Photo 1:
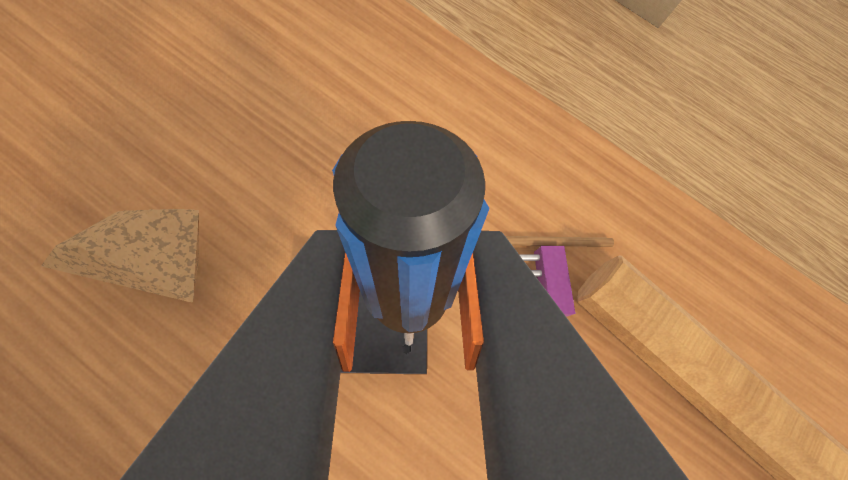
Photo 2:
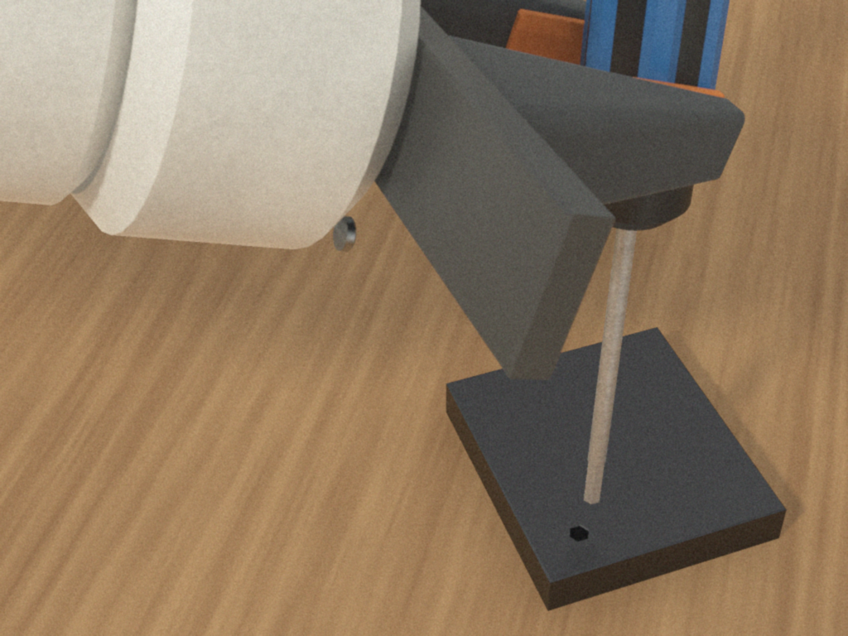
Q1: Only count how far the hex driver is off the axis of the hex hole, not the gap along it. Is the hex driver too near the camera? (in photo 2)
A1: No

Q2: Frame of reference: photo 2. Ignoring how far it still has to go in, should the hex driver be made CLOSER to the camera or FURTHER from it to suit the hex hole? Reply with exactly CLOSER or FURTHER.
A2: CLOSER

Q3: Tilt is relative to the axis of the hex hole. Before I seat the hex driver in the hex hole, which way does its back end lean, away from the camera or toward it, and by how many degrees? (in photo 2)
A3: Away from the camera, by 7 degrees.

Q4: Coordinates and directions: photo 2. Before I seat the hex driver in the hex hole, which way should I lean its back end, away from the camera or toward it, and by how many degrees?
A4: Toward the camera, by 7 degrees.

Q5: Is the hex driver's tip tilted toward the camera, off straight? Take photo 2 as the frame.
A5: Yes.

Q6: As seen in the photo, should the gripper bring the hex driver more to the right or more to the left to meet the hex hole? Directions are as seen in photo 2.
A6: It should bring it more to the left.

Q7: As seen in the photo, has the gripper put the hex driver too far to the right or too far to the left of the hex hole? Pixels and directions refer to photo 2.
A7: It has put it too far to the right.

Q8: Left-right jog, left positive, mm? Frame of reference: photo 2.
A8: 1.8 mm
